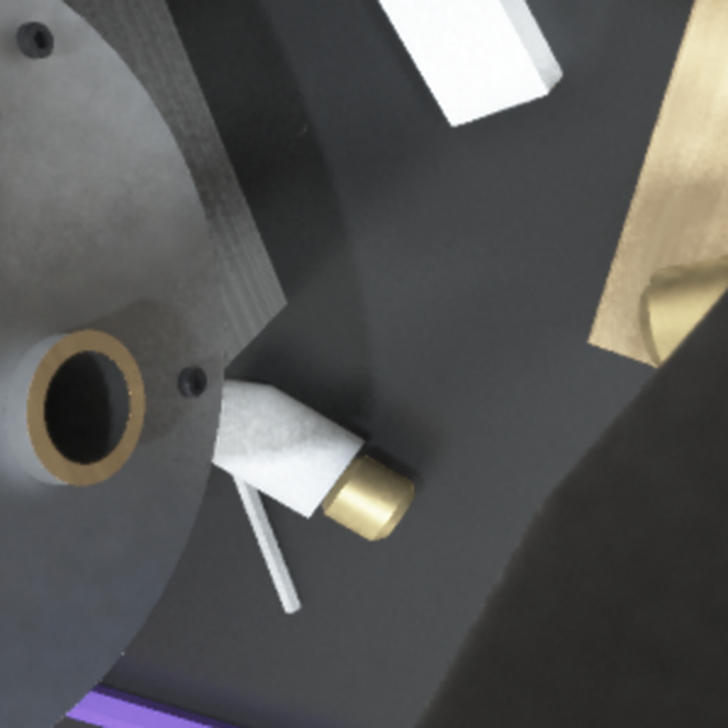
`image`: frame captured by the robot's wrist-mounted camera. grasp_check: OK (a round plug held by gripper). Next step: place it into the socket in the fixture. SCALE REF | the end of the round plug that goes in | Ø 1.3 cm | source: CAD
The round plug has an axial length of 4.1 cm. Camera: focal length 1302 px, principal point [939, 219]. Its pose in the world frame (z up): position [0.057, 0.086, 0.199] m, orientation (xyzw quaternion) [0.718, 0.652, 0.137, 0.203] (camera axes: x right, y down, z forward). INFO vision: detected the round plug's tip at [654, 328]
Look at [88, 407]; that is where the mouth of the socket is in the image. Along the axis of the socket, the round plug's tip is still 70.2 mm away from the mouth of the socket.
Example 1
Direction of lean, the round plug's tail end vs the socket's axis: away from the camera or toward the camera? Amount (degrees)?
0.7° toward

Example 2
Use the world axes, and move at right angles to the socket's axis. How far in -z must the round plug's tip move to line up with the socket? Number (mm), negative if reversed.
-2.7

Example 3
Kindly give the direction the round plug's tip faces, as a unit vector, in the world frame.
[0.11, -0.99, 0.06]

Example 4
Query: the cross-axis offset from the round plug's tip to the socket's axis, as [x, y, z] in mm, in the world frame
[4.6, 0.0, 2.7]

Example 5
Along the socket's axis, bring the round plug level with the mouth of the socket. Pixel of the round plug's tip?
[87, 362]

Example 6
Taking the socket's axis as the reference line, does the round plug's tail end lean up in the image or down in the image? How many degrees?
7.4° up

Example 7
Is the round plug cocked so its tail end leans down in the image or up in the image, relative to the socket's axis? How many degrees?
7.4° up

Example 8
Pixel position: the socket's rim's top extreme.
[88, 350]

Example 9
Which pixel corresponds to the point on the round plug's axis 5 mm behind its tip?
[696, 319]

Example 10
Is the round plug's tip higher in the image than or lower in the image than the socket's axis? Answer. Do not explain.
Higher

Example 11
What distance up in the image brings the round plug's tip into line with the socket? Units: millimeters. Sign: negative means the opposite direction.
-5.4

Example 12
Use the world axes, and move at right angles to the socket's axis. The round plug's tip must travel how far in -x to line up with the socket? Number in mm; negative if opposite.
-4.6

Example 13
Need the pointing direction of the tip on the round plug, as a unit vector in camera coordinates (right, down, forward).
[-0.97, 0.20, 0.11]
